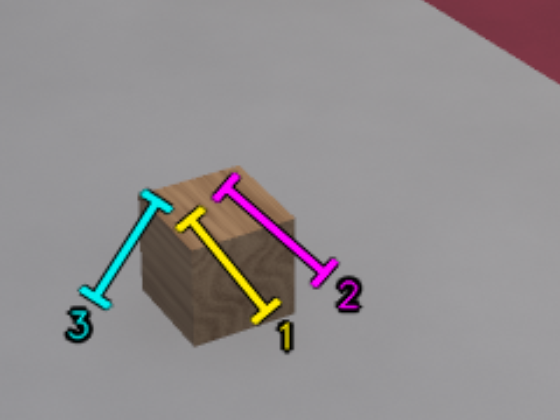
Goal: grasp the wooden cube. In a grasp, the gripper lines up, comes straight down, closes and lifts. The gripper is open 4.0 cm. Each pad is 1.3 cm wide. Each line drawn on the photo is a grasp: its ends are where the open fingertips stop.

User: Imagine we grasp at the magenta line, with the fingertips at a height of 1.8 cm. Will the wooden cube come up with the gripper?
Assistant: Yes
